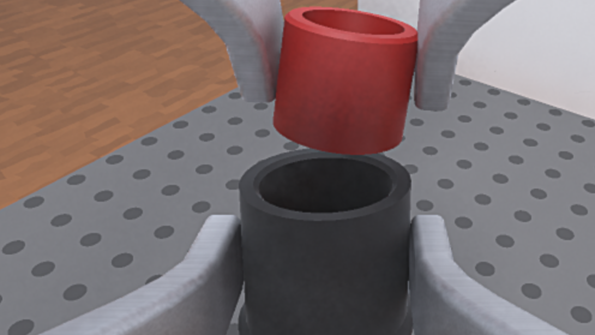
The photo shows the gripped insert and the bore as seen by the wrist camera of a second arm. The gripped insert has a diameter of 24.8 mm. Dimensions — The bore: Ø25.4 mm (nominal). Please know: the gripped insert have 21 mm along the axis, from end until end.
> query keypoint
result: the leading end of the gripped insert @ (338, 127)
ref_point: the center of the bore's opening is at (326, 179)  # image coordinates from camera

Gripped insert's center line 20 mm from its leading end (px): (353, 25)
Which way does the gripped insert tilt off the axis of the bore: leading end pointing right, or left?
Left
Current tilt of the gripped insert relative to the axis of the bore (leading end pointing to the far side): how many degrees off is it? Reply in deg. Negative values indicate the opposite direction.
1.2
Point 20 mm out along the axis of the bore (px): (325, 78)
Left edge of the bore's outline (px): (258, 180)
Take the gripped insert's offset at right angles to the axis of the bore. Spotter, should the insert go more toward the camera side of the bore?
Yes
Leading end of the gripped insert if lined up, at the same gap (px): (325, 132)
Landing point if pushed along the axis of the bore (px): (338, 173)
